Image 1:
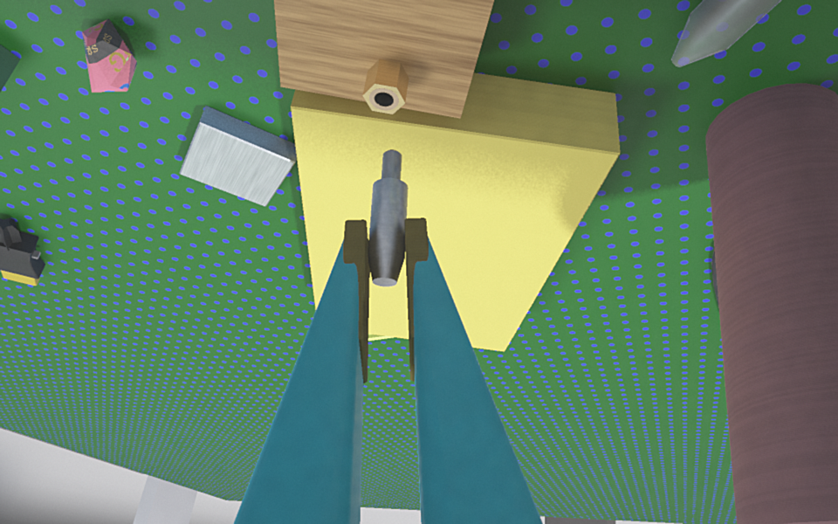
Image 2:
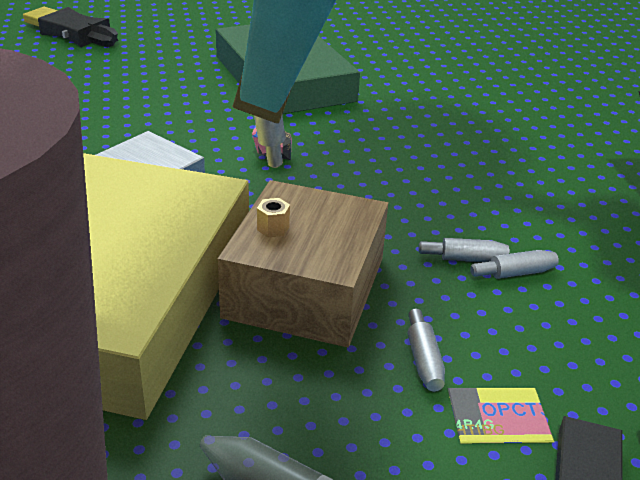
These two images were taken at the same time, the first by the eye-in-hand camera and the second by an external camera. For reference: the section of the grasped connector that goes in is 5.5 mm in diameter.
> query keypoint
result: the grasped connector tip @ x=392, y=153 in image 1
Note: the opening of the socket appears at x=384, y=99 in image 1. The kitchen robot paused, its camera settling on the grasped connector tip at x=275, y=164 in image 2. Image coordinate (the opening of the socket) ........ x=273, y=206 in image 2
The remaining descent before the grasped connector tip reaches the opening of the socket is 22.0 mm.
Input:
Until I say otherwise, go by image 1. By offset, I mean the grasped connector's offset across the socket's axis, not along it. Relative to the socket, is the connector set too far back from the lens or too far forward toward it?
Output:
Too far forward toward the lens, 2.5 mm.
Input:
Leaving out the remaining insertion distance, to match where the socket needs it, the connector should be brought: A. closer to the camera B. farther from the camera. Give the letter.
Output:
B
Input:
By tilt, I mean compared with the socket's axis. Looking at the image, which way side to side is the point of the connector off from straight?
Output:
Left
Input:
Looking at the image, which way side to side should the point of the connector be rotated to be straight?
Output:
Right
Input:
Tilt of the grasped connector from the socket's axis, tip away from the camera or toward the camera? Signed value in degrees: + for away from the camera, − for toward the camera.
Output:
-6
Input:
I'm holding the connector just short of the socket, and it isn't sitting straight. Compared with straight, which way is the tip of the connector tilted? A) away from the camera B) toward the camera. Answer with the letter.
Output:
B
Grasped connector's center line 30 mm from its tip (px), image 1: x=386, y=249
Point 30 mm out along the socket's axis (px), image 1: x=370, y=177
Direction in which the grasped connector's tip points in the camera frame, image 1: [0.04, -0.92, 0.39]
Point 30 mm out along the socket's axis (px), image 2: x=274, y=138
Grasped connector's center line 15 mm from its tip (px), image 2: x=270, y=129
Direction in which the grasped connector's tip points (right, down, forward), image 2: [0.09, 0.79, 0.61]
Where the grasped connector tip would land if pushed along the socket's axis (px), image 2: x=275, y=214
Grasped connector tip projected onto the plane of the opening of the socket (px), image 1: x=401, y=96
